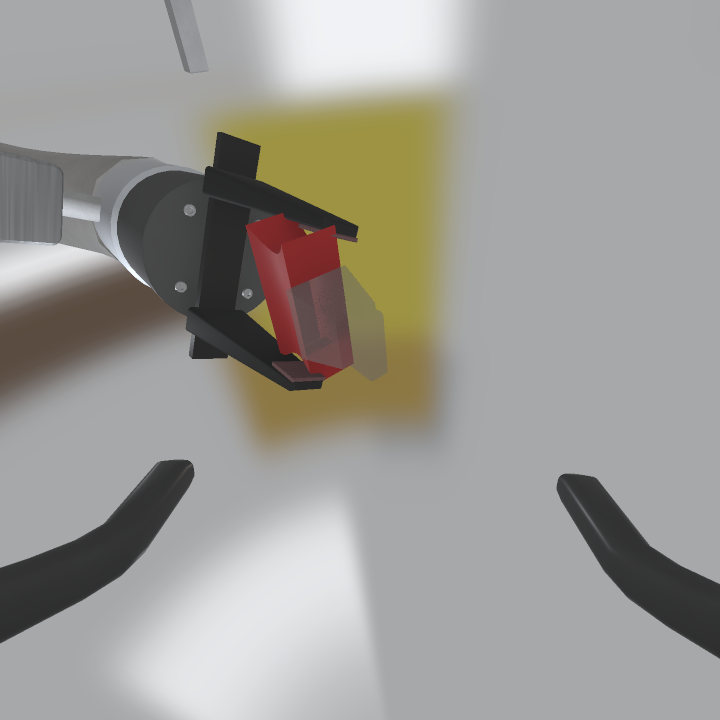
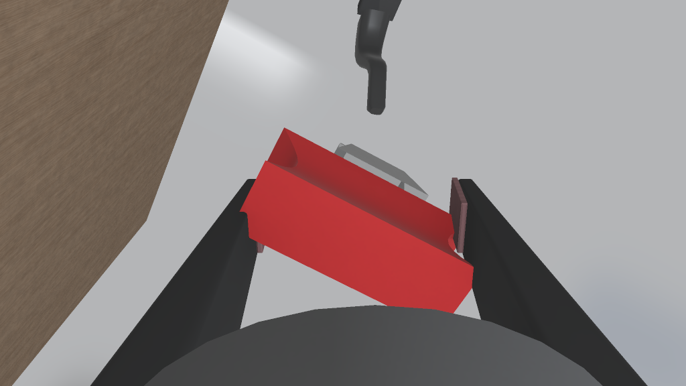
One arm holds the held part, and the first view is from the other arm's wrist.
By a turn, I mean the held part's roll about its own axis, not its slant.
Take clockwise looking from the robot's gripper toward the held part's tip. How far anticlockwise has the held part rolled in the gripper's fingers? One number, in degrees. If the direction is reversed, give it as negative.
-28

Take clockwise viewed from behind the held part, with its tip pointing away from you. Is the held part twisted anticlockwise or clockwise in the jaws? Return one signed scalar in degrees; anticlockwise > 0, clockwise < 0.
-28

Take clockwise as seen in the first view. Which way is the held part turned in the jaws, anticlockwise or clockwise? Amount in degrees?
Anticlockwise, 28 degrees

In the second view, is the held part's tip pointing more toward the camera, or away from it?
Away
